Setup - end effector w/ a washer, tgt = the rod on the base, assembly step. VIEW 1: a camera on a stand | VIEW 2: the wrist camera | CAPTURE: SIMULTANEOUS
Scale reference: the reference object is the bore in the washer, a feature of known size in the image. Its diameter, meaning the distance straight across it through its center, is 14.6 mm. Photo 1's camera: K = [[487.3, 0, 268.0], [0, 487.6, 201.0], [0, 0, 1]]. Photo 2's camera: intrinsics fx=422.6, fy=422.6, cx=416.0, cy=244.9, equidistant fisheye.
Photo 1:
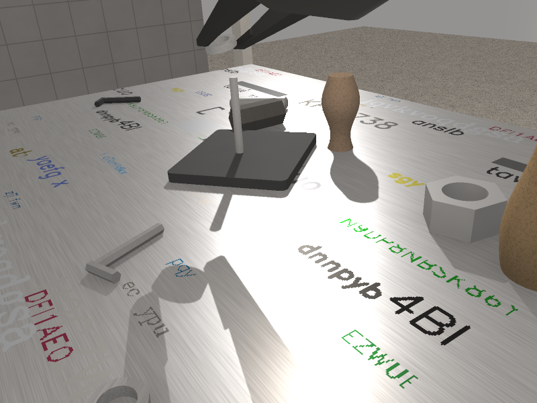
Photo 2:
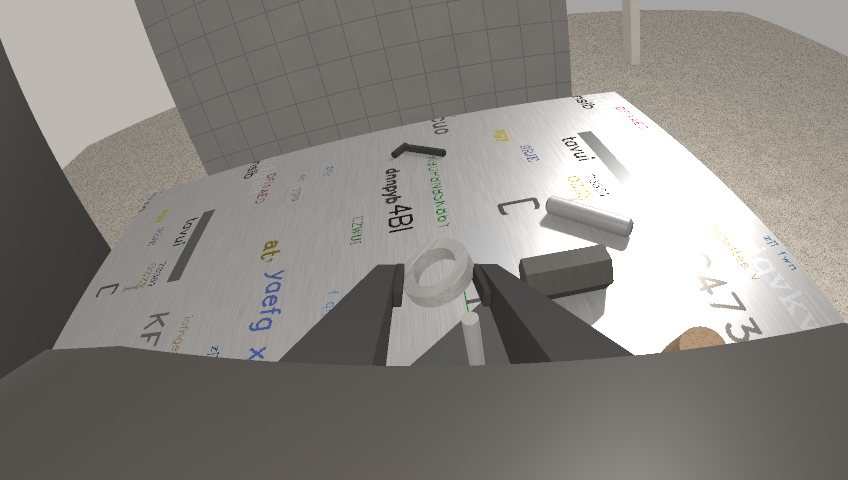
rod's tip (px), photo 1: (233, 77)
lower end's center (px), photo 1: (221, 47)
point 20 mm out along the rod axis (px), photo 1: (230, 49)
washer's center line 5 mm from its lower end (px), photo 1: (219, 41)
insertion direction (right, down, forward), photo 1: [0.06, 0.89, 0.44]
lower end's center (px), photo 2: (440, 277)
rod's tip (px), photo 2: (469, 318)
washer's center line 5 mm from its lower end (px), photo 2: (433, 267)
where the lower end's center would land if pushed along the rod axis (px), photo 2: (449, 321)
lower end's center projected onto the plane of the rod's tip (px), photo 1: (224, 78)

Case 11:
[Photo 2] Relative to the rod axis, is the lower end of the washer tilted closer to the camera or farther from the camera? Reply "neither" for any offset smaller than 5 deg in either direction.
neither

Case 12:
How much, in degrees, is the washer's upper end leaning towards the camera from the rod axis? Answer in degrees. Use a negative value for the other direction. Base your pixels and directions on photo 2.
3

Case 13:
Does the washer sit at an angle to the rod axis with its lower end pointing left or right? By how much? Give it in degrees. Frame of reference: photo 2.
right, 14 deg

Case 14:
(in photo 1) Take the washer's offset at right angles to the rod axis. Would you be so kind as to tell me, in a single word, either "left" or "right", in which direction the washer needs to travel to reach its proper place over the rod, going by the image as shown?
right

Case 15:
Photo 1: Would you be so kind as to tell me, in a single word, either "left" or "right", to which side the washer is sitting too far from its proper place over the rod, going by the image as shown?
left
